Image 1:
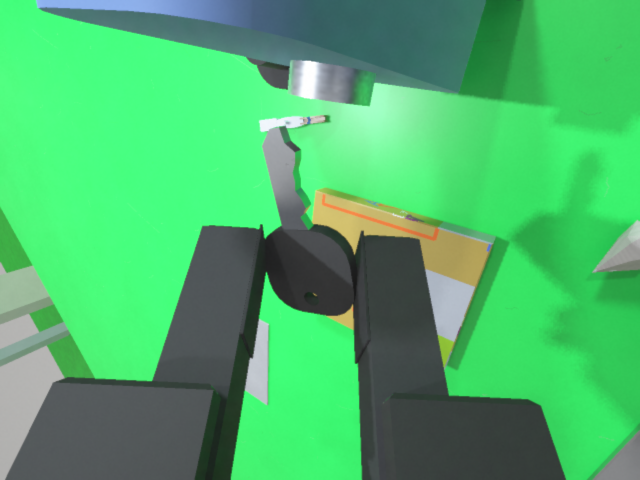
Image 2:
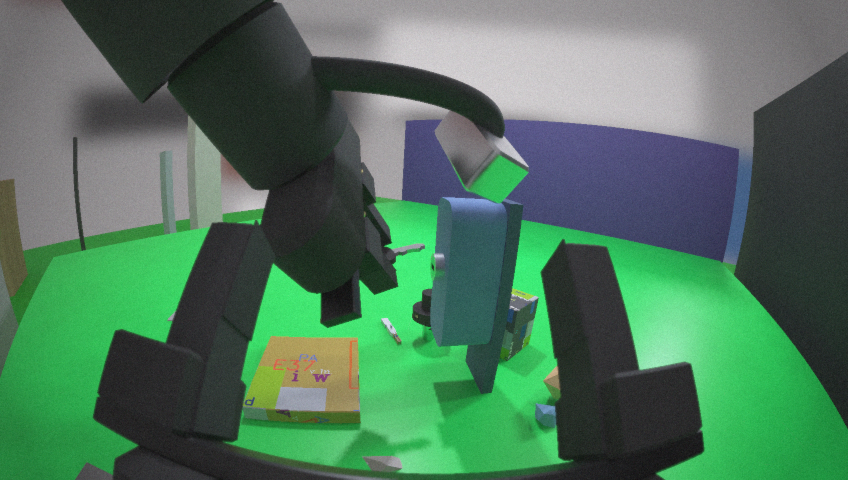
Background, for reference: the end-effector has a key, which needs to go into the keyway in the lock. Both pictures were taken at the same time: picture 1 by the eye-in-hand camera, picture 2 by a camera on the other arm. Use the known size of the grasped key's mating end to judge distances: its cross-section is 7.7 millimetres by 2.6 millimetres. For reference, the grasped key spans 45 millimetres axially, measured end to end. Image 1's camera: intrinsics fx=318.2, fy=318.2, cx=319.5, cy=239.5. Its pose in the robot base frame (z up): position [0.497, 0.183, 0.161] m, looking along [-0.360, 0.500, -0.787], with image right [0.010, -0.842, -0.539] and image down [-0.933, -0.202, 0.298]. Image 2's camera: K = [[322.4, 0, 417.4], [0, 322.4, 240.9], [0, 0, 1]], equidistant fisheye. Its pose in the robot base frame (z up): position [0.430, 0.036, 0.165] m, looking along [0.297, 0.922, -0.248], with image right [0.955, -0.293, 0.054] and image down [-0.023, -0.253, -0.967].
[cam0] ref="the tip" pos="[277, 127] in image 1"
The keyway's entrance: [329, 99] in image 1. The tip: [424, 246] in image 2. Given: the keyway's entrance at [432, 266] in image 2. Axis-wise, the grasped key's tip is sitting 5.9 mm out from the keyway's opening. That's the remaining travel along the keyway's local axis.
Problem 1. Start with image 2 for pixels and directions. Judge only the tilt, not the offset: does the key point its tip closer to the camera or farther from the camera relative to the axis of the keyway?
farther
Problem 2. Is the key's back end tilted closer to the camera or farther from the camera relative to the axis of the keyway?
closer
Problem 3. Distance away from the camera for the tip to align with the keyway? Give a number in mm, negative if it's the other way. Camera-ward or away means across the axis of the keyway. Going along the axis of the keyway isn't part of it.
1.2
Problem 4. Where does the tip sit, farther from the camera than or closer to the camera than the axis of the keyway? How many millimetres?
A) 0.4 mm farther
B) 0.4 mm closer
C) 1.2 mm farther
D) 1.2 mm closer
D
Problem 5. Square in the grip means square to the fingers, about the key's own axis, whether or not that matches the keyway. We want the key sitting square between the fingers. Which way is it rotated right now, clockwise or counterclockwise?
Right now it's rotated counterclockwise, by 25°.
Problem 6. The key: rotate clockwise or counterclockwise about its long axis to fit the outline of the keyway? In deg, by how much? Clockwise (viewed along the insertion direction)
8° counterclockwise
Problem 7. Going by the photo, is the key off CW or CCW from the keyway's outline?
It's off 8° CW.
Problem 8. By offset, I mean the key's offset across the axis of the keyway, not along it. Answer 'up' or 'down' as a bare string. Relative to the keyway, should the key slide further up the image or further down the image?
down
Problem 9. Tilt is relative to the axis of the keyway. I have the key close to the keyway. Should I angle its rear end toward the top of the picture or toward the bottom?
Top
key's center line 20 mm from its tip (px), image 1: [298, 220]
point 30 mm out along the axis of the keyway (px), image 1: [311, 226]
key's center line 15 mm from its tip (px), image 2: [402, 251]
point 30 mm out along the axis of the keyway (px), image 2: [386, 266]
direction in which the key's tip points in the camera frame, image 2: [0.91, -0.21, 0.36]
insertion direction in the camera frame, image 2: [0.99, 0.02, 0.15]
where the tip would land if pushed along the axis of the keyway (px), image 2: [433, 246]
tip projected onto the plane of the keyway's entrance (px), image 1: [280, 94]
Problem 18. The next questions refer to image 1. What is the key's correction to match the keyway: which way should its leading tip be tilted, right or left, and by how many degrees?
Right, 18 degrees
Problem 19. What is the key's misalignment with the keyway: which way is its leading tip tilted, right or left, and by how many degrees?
Left, 18 degrees
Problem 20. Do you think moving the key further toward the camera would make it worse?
Yes
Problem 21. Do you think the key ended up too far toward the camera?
Yes
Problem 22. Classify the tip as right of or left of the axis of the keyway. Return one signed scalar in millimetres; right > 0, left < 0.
-9.9
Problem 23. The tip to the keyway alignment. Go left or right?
right
